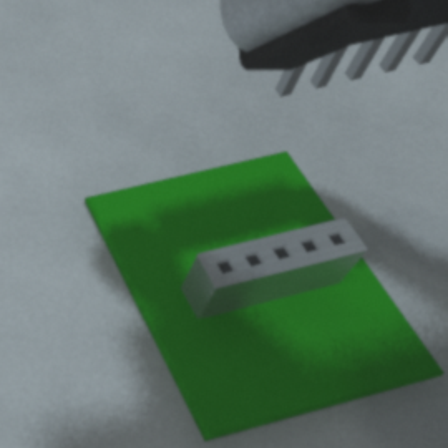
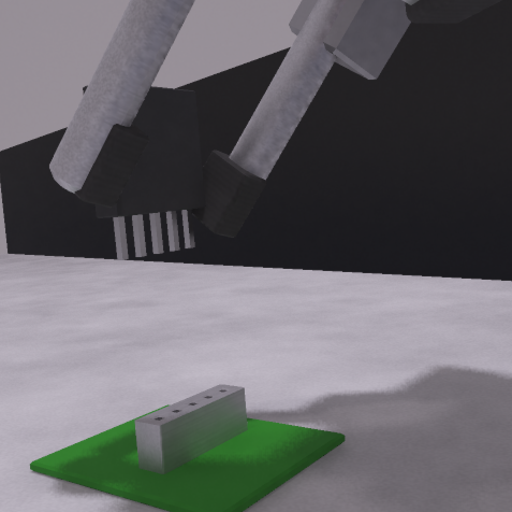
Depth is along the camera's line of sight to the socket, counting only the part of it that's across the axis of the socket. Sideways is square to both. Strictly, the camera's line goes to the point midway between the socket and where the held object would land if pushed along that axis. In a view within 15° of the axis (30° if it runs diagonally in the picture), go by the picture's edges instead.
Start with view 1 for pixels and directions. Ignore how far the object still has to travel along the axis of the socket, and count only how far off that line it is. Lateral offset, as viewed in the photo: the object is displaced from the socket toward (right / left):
Left
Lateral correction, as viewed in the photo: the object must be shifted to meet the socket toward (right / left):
Right
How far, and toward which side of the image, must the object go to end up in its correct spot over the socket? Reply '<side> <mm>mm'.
right 4.8mm
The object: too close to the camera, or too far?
Too far
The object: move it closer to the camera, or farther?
Closer
